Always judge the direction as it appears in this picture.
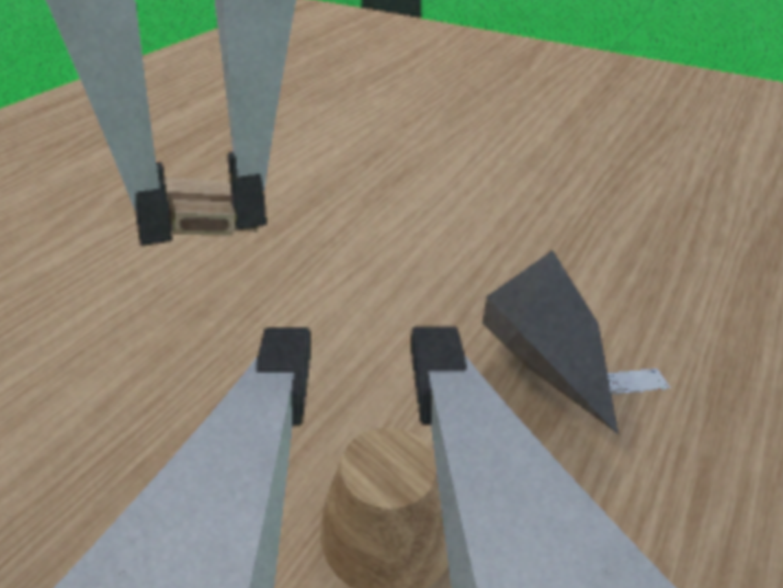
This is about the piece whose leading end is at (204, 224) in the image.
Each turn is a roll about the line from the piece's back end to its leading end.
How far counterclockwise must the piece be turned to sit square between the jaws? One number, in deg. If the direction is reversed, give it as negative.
12
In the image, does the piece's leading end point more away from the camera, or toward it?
Toward
